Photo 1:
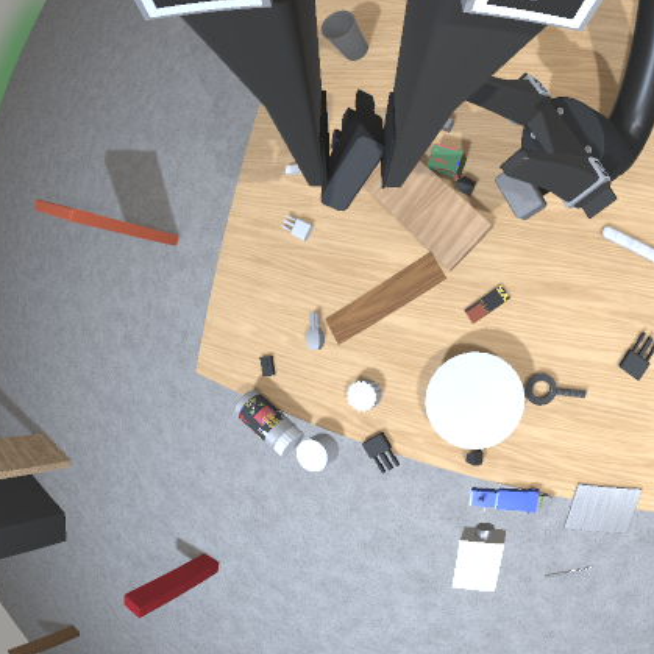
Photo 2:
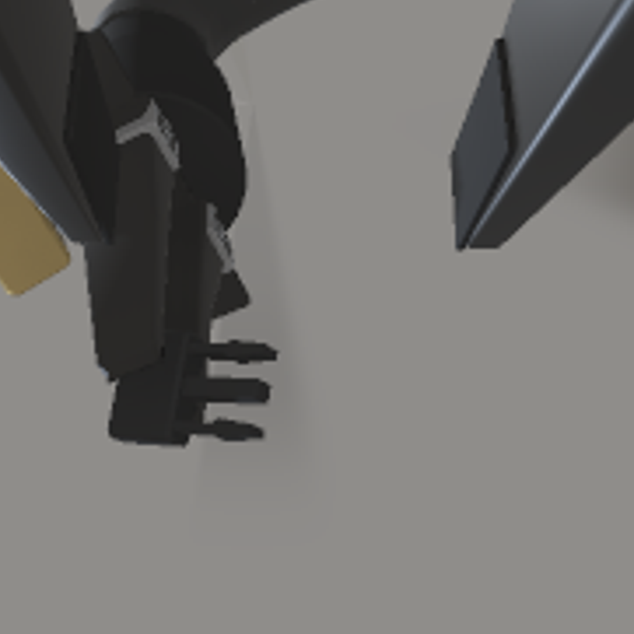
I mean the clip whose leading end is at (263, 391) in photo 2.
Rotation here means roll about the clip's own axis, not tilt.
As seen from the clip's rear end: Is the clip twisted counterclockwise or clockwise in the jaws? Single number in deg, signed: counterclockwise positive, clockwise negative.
-27
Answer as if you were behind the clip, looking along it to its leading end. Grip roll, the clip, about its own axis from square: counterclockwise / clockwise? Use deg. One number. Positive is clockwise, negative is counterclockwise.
27
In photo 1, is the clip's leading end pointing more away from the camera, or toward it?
away
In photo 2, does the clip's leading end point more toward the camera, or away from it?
toward
